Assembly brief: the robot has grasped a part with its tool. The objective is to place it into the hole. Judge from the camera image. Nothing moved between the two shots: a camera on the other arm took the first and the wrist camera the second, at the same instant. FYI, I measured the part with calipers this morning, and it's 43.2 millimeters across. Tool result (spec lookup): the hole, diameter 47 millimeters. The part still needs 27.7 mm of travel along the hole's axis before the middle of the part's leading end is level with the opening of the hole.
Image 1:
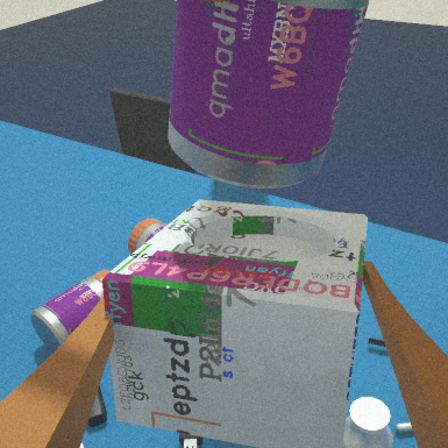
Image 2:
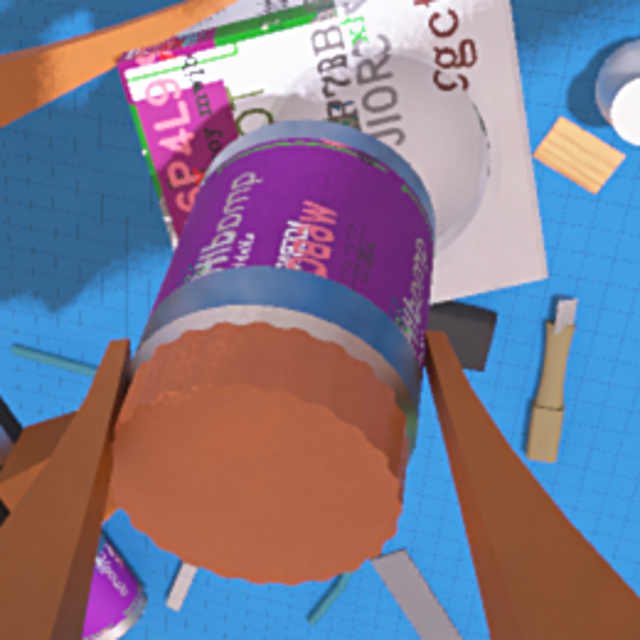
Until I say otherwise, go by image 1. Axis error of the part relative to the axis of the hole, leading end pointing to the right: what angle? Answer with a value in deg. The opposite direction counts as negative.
-8
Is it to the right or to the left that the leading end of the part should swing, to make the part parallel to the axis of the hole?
Right
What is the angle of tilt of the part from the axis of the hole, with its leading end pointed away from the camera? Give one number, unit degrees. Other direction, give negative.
15
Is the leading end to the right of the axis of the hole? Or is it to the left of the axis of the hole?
Left
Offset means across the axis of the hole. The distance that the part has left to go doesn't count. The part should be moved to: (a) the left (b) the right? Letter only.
b
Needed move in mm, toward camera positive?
-12.1 mm
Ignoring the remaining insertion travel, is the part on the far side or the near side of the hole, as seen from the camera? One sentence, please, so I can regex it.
It is on the near side.
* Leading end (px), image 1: x=245, y=151
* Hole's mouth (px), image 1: x=263, y=231
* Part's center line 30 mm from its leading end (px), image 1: x=265, y=38
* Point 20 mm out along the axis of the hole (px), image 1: x=266, y=170
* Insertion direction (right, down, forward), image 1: [-0.02, 0.91, 0.42]
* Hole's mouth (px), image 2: x=376, y=172
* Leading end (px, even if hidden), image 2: x=315, y=220
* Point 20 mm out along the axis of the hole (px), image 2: x=386, y=206
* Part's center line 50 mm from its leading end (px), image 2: x=269, y=415
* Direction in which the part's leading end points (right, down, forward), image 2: [0.17, -0.66, 0.74]
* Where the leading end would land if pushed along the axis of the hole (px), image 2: x=309, y=172
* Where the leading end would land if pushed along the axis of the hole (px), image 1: x=243, y=244
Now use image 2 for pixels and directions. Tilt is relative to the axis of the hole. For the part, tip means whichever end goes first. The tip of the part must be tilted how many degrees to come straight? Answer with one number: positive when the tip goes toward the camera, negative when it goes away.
-12°
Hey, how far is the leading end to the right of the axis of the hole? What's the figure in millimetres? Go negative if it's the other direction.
-13.2
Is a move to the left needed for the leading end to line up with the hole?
No
